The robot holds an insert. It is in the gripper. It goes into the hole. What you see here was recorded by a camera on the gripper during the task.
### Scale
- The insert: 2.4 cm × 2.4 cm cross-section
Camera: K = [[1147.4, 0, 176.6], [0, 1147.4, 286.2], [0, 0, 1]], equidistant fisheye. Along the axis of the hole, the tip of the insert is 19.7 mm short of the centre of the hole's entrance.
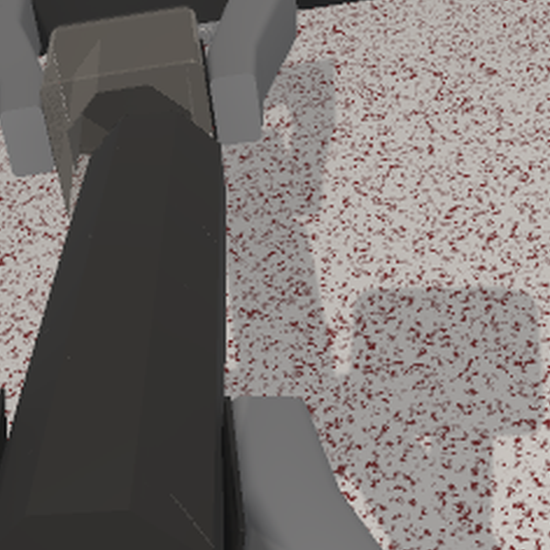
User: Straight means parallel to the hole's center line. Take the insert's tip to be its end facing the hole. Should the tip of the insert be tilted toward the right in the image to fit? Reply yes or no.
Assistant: no
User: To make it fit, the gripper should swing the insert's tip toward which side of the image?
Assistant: Left
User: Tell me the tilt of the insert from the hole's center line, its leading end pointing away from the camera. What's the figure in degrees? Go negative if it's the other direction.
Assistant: 5
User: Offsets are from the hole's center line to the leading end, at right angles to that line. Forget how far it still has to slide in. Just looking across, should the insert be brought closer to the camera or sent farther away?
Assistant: farther away
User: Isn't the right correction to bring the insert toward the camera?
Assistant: No
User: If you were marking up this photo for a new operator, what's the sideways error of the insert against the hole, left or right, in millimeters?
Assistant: Right, 5 mm
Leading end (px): (158, 174)
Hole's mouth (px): (133, 145)
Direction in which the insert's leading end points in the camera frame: [0.04, -0.47, 0.88]
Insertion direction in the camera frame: [-0.03, -0.54, 0.84]
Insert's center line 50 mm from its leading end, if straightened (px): (165, 330)
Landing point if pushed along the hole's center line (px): (156, 130)
